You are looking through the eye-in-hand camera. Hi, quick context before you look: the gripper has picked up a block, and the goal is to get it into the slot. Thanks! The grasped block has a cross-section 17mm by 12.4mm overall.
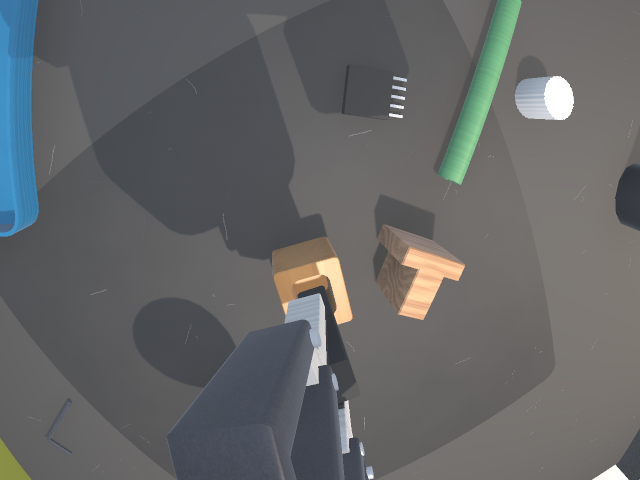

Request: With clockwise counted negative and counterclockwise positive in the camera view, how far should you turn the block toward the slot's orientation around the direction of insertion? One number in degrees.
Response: -3°
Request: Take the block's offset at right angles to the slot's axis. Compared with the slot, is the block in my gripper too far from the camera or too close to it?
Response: It's too close to the camera.
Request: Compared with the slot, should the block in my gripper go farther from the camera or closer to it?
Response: It should go farther from the camera.
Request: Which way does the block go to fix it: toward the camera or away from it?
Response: Away from the camera, 5.2 mm.
